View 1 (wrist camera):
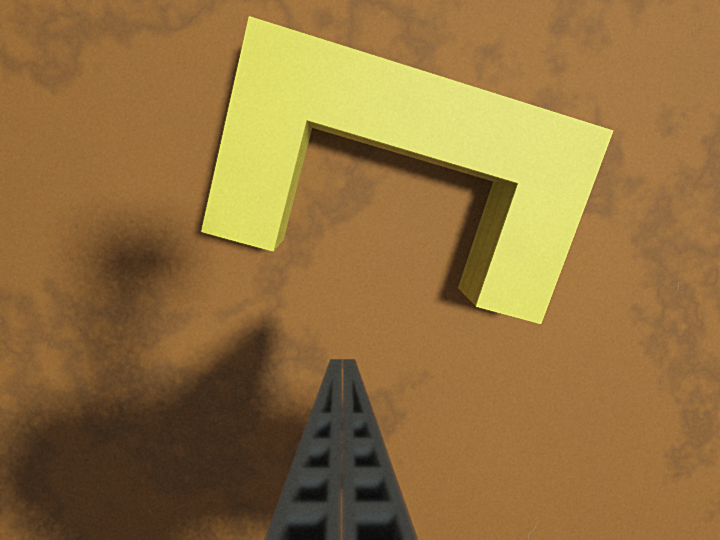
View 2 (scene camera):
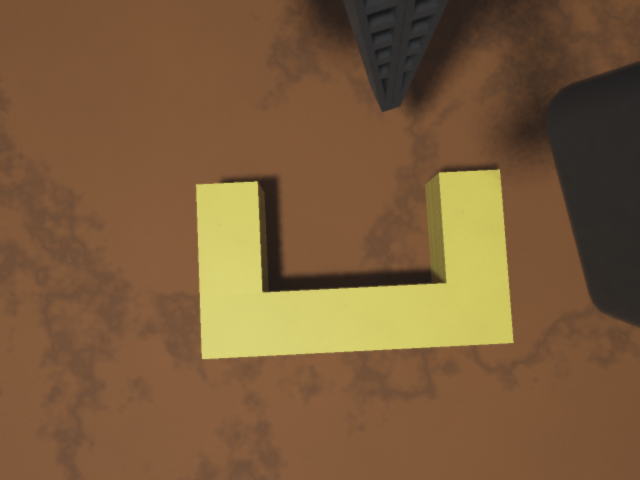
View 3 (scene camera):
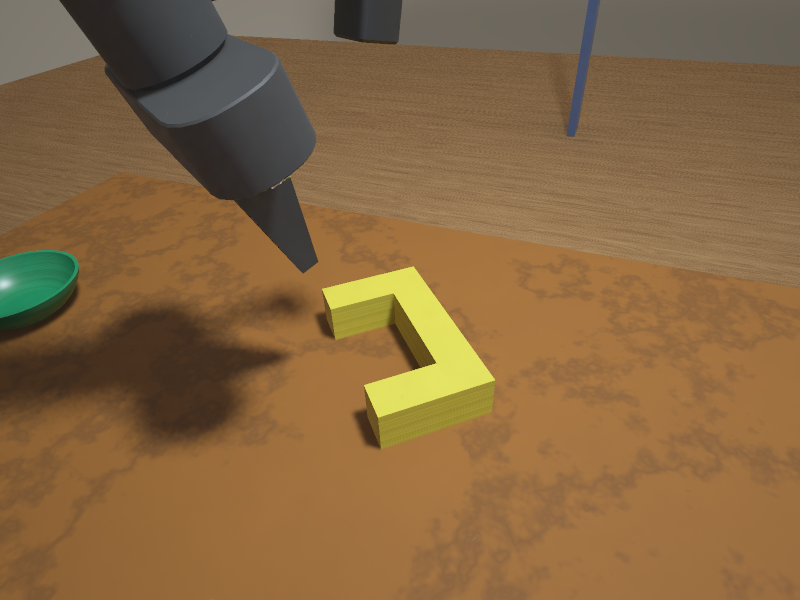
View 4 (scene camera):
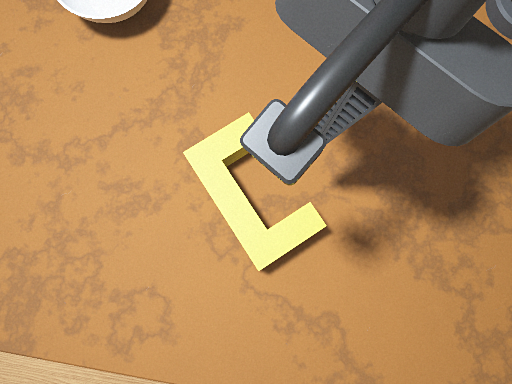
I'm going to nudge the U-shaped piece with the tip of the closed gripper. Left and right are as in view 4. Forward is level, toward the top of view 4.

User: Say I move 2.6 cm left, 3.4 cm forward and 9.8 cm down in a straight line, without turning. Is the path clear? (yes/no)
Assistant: no
